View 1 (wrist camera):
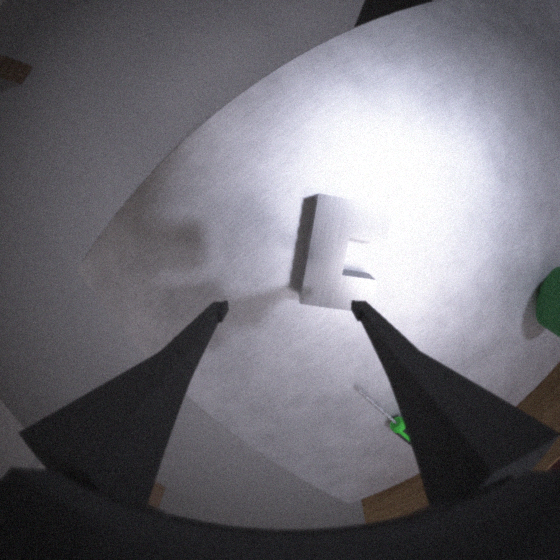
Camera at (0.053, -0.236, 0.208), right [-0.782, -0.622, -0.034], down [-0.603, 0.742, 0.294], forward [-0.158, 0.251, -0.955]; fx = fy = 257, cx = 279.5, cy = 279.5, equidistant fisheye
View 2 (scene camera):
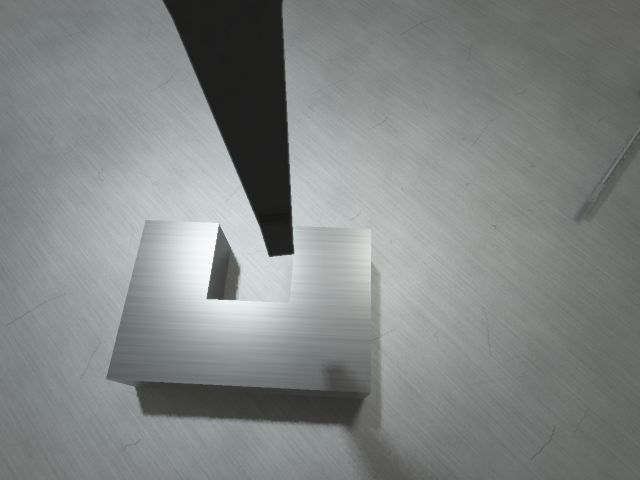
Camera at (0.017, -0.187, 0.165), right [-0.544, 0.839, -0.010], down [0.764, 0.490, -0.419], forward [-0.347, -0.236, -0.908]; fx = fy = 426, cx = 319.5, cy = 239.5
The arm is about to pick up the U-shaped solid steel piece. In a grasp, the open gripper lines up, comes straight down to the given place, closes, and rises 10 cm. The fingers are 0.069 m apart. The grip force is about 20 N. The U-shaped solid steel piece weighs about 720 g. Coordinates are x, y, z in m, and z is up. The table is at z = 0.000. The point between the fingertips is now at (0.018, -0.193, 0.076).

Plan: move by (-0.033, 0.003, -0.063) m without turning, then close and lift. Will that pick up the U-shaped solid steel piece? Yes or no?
No

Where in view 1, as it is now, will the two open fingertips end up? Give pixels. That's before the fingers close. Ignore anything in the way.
(275, 302) and (358, 301)

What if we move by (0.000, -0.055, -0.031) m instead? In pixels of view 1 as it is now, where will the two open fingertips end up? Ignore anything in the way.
(290, 222) and (393, 224)

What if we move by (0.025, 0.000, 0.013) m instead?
(184, 285) and (320, 285)

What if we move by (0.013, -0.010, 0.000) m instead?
(220, 278) and (347, 277)

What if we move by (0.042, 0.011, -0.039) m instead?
(185, 260) and (281, 258)
